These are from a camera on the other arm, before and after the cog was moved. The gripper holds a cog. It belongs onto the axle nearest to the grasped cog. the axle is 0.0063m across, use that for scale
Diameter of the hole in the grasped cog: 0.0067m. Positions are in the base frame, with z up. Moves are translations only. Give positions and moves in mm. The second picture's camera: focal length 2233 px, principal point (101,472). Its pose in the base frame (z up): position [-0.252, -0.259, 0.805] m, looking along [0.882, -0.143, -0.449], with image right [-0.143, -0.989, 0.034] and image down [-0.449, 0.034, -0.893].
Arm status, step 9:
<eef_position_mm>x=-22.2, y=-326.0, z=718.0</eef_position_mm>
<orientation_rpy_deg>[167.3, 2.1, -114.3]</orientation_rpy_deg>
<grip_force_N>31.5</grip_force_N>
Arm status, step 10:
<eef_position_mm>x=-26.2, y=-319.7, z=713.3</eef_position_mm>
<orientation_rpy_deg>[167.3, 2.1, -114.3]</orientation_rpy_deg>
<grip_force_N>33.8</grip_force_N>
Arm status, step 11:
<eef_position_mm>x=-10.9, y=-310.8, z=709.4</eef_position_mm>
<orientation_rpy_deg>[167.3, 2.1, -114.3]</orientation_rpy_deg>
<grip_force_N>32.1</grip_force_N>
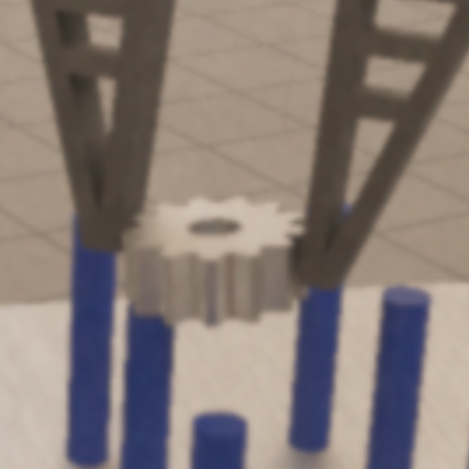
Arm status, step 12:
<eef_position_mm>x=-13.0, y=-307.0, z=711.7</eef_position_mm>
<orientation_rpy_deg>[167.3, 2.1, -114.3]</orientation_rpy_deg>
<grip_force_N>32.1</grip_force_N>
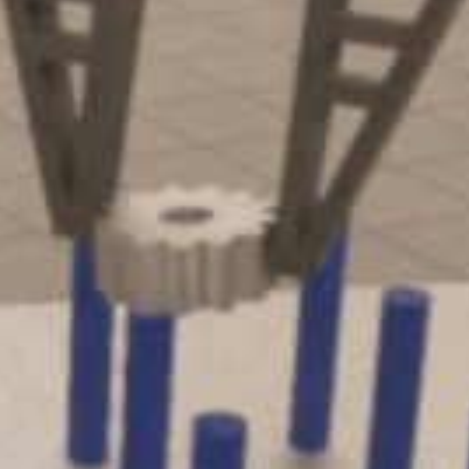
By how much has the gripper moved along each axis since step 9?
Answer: x=9.2, y=19.0, z=-6.3
